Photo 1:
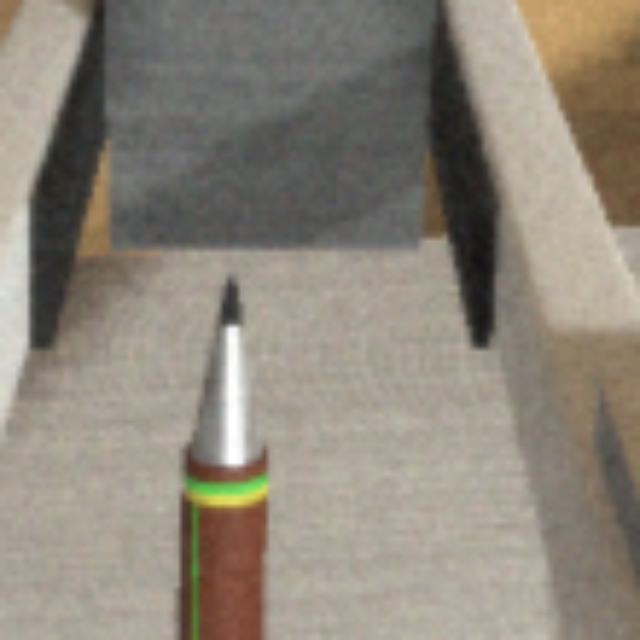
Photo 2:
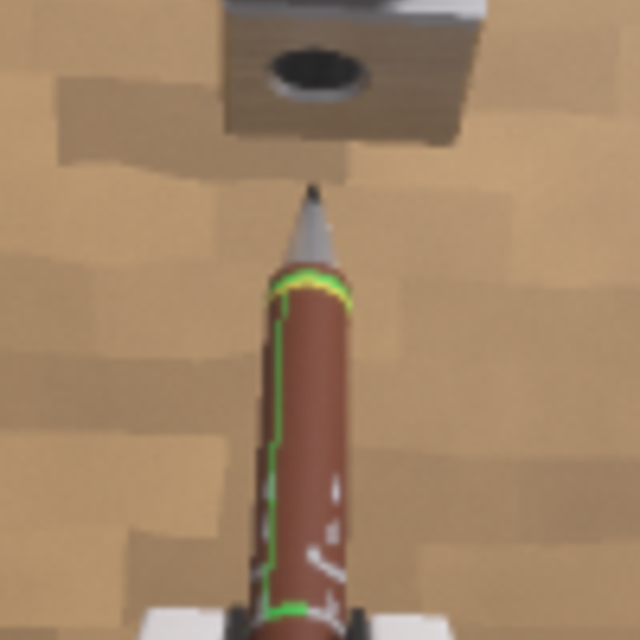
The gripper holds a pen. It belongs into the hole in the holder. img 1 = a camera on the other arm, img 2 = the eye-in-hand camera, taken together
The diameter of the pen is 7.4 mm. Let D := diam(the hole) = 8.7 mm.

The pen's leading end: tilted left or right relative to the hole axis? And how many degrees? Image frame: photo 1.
right, 1°

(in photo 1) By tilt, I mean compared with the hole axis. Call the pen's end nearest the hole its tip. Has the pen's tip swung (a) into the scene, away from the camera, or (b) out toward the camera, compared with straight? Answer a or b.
a
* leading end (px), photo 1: [231, 278]
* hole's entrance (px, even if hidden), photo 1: [233, 167]
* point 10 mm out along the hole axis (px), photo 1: [231, 263]
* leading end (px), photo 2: [313, 185]
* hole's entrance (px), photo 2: [316, 76]
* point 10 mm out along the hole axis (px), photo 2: [313, 170]
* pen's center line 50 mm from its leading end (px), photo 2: [297, 608]
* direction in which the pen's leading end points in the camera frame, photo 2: [-0.03, -0.71, 0.71]
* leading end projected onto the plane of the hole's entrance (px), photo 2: [316, 76]
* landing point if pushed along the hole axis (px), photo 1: [232, 167]
